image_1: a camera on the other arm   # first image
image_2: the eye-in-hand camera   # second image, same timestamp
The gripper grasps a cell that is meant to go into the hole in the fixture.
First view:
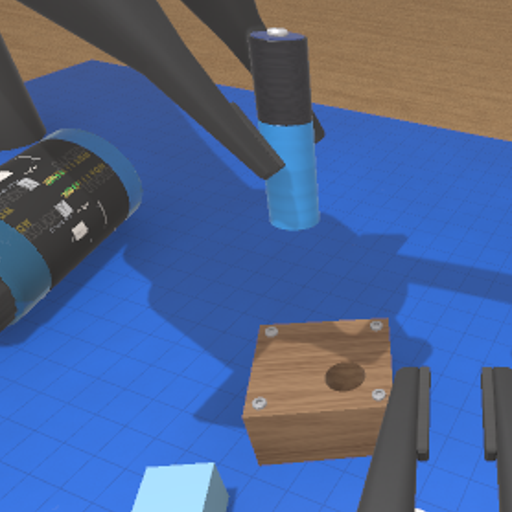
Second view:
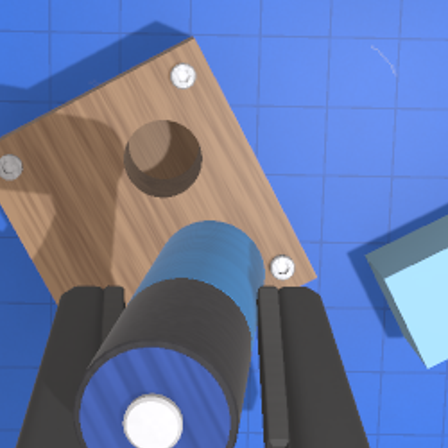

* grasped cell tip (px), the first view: (295, 220)
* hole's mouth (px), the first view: (345, 376)
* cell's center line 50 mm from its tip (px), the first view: (277, 35)
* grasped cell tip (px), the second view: (211, 272)
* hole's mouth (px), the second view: (163, 159)
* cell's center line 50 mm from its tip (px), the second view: (154, 420)
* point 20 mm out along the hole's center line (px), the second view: (162, 173)
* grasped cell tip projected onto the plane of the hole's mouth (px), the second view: (197, 185)
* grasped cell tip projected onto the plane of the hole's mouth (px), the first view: (324, 384)

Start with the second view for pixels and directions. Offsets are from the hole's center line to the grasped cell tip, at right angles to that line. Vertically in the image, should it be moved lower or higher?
Higher

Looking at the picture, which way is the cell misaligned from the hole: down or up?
Down

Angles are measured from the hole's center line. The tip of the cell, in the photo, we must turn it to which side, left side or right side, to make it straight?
left

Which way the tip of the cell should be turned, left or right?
It should be turned to the left.

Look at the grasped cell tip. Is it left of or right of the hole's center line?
right

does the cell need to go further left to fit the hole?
yes

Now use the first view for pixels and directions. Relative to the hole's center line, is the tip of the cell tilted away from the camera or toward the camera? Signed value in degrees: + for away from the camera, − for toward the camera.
-6.6
